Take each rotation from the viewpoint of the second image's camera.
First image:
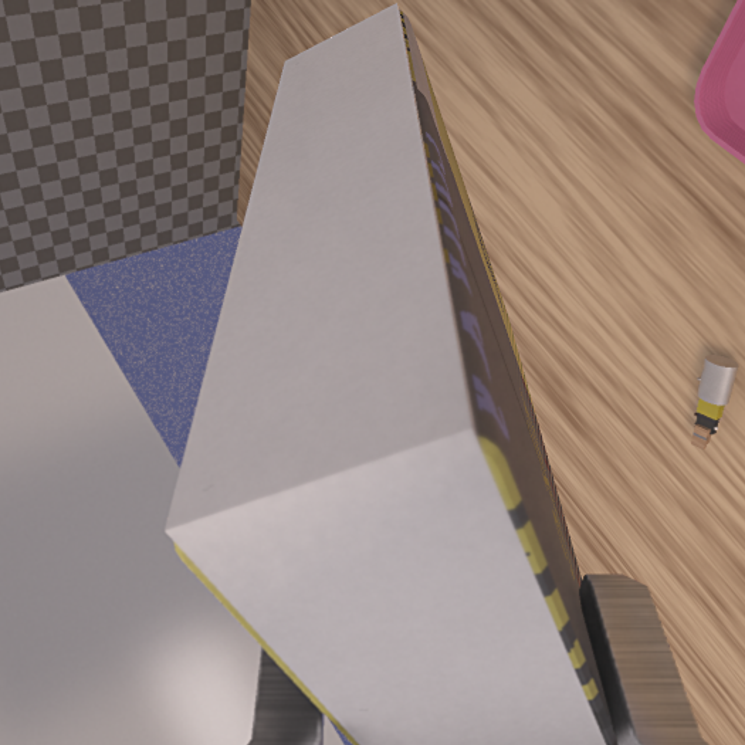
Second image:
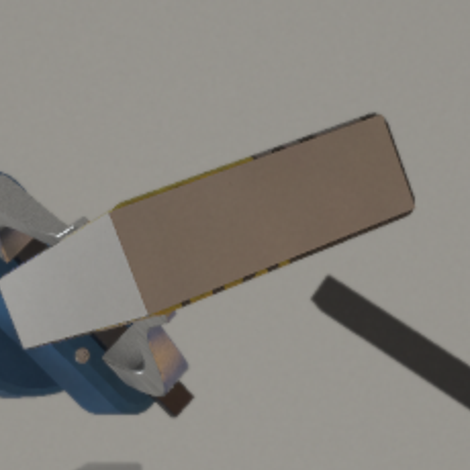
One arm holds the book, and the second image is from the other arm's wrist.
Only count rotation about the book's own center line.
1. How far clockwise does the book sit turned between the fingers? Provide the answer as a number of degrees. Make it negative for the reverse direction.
+24

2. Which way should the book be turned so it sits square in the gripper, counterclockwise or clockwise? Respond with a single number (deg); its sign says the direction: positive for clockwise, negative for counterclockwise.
-24
